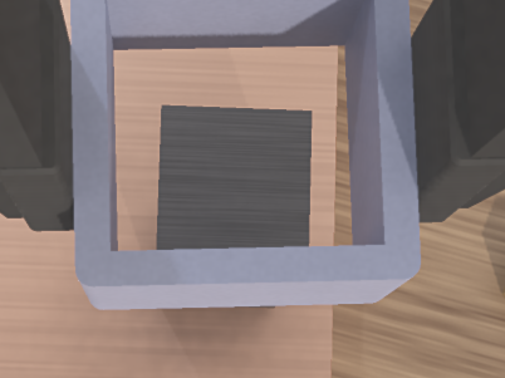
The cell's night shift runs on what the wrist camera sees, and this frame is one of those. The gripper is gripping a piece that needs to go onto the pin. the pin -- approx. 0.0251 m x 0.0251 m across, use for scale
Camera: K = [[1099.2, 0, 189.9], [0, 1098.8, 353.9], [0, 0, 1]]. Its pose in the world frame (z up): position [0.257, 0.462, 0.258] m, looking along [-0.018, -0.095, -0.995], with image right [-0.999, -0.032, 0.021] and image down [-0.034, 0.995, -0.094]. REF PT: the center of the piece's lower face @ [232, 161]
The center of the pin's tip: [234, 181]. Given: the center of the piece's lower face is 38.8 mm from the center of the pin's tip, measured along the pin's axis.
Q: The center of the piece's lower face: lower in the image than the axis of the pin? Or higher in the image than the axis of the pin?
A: lower

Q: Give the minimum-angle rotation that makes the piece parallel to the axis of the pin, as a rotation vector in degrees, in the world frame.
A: [0, 0, 0]

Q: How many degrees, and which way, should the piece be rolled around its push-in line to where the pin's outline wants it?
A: 3° clockwise.

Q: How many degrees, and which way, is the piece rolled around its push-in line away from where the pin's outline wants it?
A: 3° counterclockwise.

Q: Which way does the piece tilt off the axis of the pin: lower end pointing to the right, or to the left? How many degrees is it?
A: 0 degrees

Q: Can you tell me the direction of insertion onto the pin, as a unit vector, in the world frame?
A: [0.00, 0.00, -1.00]

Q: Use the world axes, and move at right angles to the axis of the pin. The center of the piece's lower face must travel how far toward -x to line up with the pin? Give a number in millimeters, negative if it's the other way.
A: 2
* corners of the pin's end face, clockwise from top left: [161, 104], [312, 110], [308, 259], [155, 254]
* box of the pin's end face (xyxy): [155, 104, 312, 259]
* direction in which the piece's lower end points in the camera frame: [-0.02, 0.09, 1.00]
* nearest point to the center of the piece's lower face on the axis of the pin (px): [253, 106]
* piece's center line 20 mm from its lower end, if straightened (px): [243, 112]
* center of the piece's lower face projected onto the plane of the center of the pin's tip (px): [218, 224]
